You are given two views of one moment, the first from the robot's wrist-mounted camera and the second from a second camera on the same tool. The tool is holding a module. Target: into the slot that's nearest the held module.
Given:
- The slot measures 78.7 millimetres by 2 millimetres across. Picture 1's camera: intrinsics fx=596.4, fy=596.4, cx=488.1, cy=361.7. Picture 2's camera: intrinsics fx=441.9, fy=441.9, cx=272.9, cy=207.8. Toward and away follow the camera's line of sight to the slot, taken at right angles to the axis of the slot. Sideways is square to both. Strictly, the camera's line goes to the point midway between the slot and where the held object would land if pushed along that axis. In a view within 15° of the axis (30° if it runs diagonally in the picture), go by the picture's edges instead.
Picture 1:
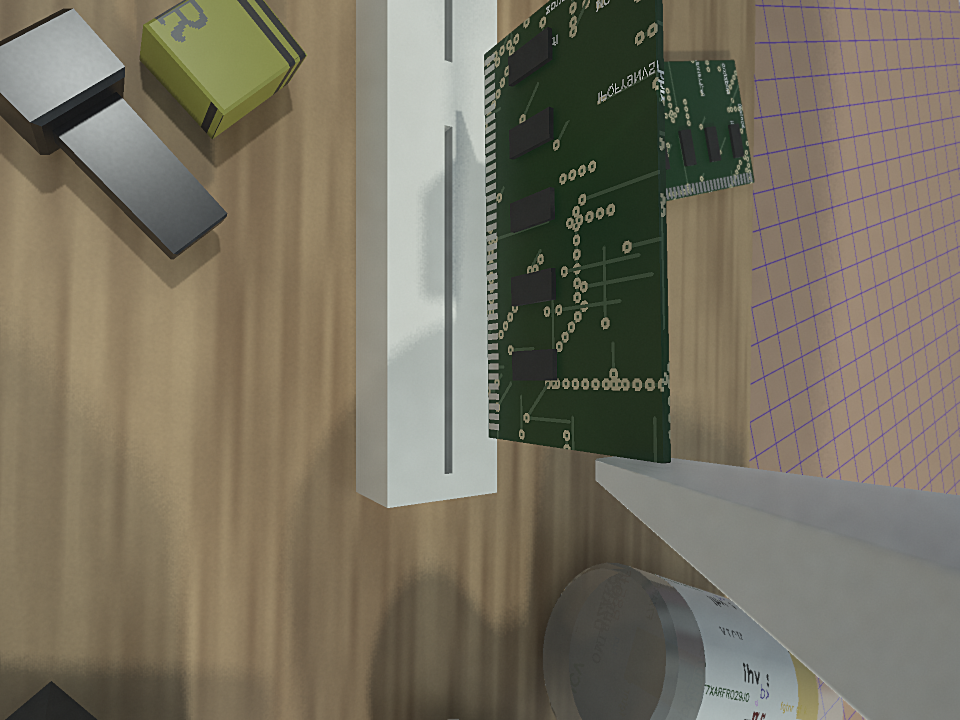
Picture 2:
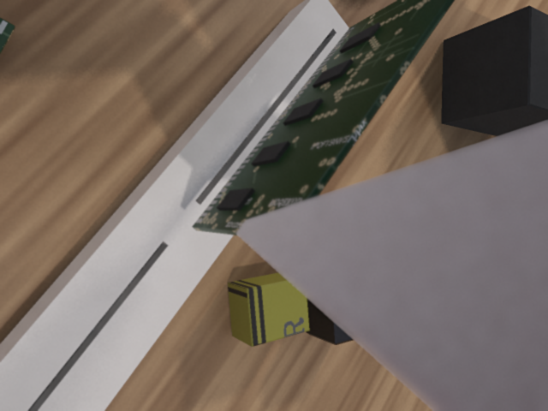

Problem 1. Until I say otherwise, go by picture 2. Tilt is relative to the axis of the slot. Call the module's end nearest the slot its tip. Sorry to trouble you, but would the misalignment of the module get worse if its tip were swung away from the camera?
Yes

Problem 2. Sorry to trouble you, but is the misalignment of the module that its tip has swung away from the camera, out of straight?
Yes

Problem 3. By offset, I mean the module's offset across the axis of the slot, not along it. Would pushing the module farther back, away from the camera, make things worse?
No

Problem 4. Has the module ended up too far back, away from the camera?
No

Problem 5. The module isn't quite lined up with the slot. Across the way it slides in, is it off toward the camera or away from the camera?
toward

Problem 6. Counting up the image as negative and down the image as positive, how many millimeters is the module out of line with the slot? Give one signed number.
+3.6 mm

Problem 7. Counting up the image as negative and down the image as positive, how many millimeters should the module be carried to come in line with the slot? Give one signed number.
-3.6 mm
